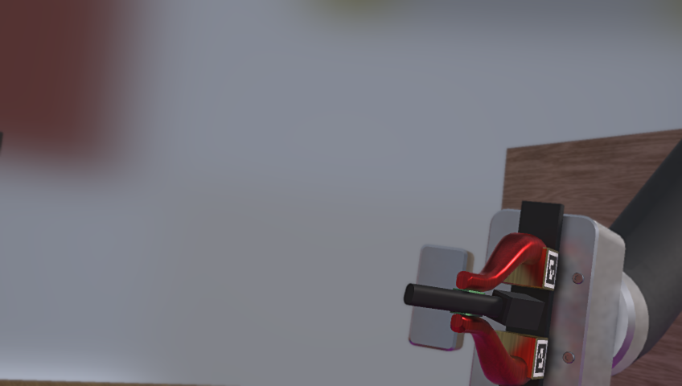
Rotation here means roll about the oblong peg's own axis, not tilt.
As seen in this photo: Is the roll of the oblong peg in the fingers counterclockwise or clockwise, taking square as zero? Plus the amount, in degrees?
Clockwise, 12 degrees
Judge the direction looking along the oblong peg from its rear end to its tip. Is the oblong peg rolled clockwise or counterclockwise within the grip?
Counterclockwise
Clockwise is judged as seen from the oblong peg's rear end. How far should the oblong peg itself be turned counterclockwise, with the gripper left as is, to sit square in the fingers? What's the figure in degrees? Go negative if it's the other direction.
-12
